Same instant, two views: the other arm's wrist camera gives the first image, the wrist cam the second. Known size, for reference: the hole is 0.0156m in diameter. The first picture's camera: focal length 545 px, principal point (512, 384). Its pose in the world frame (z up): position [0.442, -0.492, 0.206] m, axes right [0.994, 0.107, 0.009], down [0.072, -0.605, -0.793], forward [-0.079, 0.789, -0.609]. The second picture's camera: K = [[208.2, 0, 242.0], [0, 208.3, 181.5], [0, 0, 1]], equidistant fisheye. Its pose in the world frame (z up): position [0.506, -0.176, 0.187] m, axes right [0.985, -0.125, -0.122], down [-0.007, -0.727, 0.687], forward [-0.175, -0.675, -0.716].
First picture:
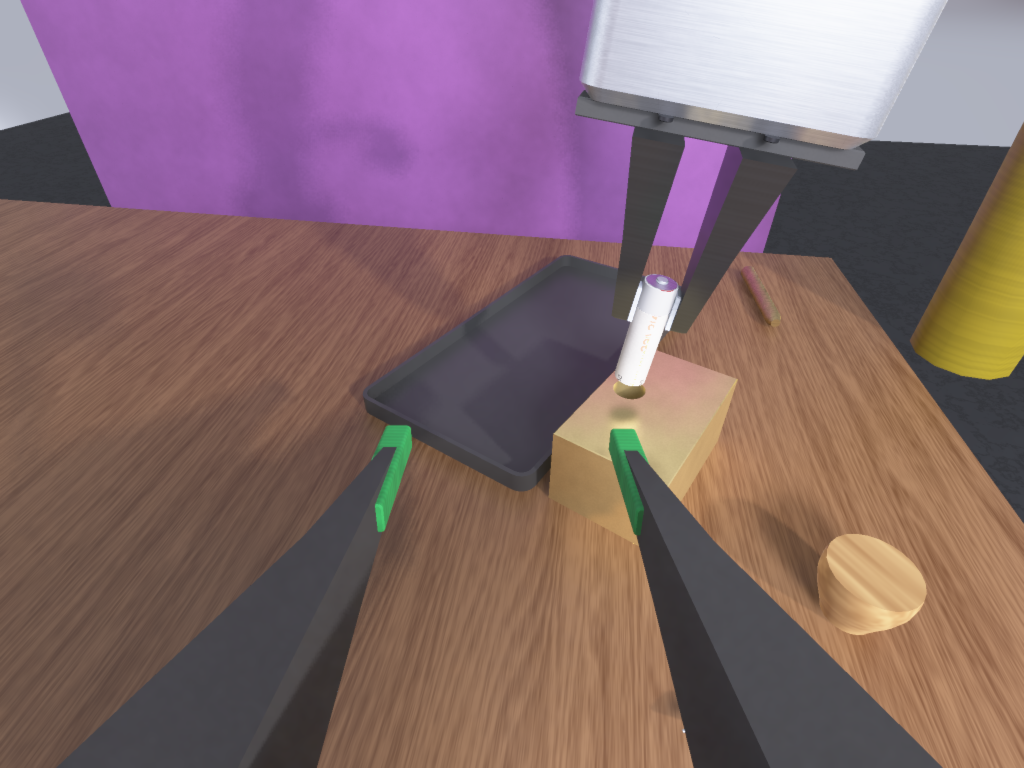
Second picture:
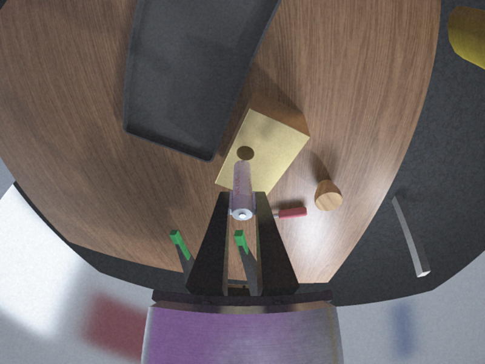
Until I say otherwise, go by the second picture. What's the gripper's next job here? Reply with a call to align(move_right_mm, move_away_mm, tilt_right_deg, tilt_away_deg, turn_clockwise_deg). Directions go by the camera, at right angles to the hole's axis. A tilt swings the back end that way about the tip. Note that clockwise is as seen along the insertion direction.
align(0.3, -5.7, -7, 1, 0)
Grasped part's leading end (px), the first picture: (629, 376)
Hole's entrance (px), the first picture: (629, 389)
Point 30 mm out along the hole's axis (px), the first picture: (638, 337)
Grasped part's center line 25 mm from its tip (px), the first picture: (644, 332)
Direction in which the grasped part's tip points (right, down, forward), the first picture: [-0.13, 0.77, 0.63]
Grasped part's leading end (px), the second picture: (242, 166)
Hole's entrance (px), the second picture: (245, 153)
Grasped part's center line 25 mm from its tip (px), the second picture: (242, 187)
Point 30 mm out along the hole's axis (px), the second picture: (240, 176)
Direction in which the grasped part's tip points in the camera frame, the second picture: [0.00, -0.69, 0.72]
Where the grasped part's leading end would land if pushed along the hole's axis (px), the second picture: (244, 158)
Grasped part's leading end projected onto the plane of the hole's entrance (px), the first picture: (626, 395)

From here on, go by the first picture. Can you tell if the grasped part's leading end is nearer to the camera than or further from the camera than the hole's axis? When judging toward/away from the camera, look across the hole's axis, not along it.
Nearer
